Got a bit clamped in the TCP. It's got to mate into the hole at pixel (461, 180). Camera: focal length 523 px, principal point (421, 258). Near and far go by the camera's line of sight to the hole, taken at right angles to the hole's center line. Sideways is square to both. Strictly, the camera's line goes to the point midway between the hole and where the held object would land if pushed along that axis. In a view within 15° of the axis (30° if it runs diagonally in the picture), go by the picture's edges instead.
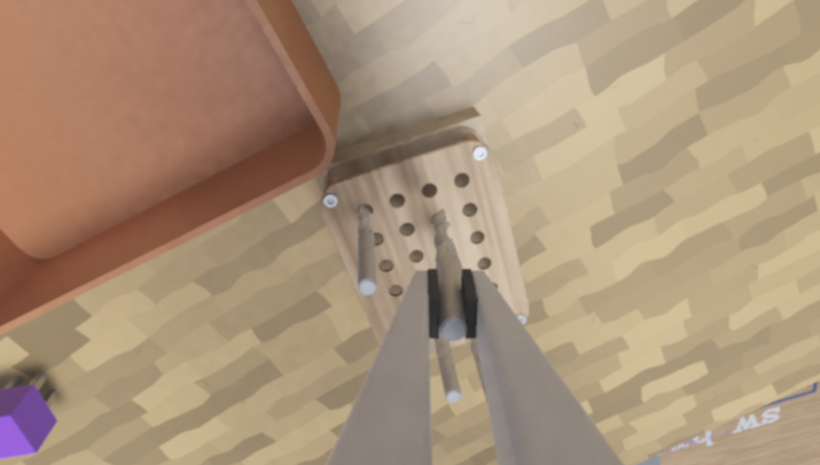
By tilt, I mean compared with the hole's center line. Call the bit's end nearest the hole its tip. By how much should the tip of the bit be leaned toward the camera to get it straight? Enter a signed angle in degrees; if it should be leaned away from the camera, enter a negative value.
7.9°
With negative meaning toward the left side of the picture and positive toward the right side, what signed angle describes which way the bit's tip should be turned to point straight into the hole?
-3.3°
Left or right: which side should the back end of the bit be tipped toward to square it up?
Right
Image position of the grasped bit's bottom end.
(441, 216)
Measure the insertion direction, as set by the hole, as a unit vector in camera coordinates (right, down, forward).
[-0.11, -0.49, 0.87]
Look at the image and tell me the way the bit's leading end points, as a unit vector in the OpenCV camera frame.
[0.00, -0.40, 0.92]
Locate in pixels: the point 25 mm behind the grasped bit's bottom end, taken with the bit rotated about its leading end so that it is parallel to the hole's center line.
(452, 251)
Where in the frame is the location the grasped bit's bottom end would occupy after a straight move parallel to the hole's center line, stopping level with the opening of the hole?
(431, 187)
